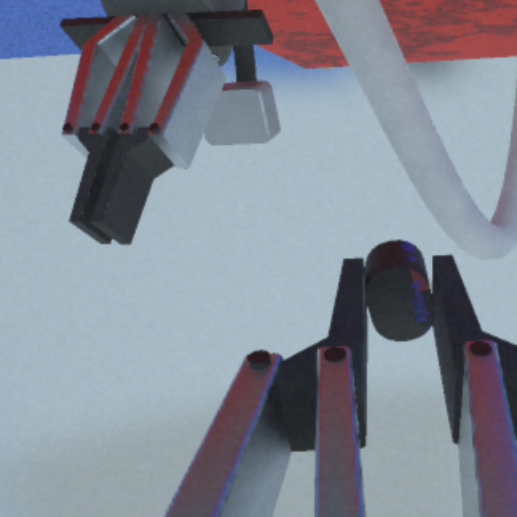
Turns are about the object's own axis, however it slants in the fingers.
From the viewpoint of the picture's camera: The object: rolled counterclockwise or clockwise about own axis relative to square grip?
counterclockwise

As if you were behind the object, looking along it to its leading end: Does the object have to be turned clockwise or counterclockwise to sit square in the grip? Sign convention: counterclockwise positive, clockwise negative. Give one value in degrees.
-12
